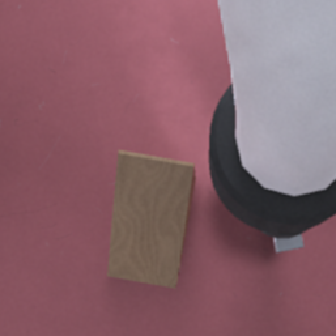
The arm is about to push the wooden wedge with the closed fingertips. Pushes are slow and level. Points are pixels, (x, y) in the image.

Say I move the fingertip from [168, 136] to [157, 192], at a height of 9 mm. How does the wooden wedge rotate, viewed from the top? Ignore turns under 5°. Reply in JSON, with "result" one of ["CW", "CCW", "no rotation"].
{"result": "no rotation"}
